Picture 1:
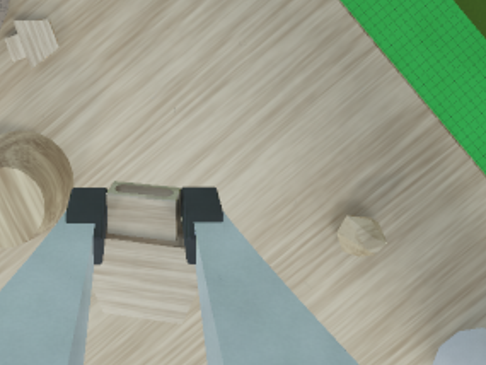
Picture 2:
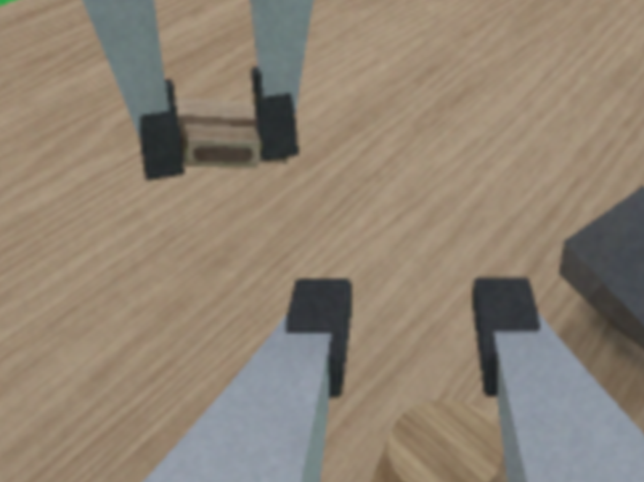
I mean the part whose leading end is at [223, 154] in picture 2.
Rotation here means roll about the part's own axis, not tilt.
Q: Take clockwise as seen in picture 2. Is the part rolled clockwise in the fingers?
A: yes
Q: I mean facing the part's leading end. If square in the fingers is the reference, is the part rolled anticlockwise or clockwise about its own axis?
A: clockwise
